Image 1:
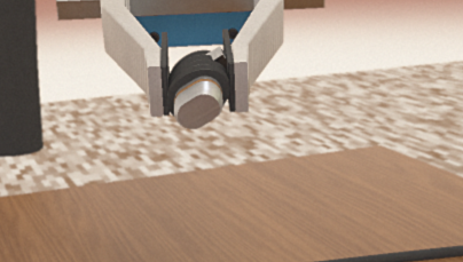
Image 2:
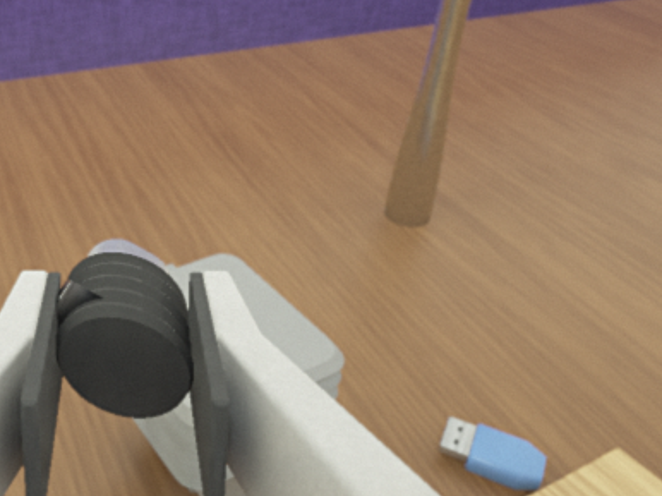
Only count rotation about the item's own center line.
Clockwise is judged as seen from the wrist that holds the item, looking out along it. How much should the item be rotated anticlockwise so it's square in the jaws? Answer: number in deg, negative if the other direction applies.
31
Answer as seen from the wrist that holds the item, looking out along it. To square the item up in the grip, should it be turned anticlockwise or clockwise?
Anticlockwise
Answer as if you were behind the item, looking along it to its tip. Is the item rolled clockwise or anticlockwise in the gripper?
Clockwise
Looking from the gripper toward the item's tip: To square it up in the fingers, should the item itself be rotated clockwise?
No
